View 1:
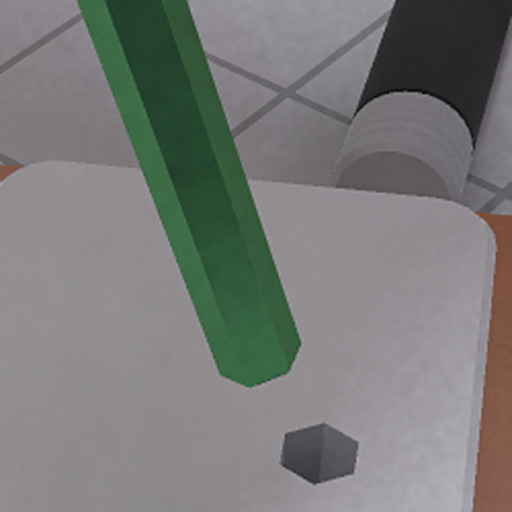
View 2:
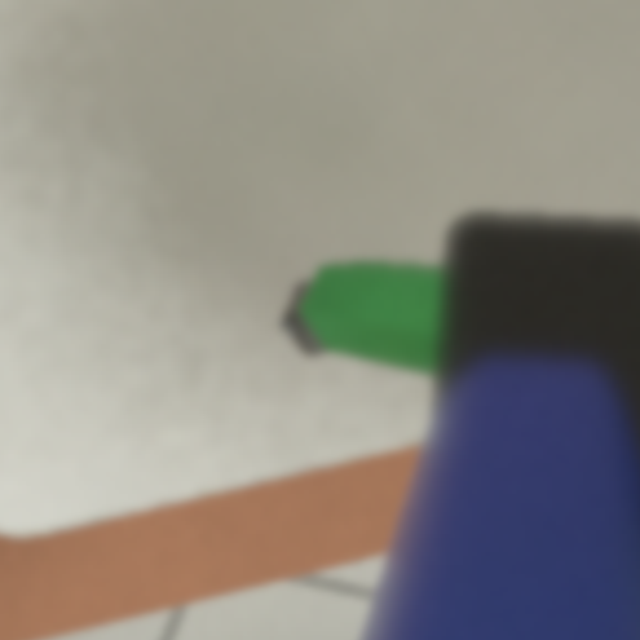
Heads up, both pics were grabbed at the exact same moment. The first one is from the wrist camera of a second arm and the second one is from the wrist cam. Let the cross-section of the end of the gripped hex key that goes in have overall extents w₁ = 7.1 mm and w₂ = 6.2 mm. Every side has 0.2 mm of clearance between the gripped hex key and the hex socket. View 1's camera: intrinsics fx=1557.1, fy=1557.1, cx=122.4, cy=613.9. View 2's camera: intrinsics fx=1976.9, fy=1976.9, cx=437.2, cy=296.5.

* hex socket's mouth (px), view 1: (319, 453)
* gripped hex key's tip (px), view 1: (262, 363)
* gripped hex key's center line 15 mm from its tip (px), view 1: (206, 209)
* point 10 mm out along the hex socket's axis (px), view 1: (327, 370)
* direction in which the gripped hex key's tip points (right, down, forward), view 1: [0.34, 0.68, 0.65]
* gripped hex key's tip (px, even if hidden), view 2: (345, 305)
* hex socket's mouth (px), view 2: (326, 315)
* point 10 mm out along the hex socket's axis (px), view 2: (359, 368)
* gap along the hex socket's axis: 10 mm
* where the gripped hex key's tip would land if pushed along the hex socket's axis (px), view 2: (311, 253)
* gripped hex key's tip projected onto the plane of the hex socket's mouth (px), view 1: (257, 449)
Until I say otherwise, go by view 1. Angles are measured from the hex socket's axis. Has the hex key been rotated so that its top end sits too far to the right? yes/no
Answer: no
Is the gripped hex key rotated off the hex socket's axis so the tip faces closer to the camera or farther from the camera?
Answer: closer
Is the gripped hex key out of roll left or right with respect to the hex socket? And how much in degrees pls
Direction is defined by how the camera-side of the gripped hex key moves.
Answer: 7.9° left
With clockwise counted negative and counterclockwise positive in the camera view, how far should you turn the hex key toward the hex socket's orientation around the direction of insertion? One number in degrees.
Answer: +7.9°
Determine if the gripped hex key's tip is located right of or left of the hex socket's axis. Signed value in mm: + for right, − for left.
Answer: -5
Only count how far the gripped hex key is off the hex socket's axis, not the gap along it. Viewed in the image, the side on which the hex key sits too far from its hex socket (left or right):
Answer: Left
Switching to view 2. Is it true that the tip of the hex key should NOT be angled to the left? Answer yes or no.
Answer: yes
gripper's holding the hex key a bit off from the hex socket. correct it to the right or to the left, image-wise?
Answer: to the right
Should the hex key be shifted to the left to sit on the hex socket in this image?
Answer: No
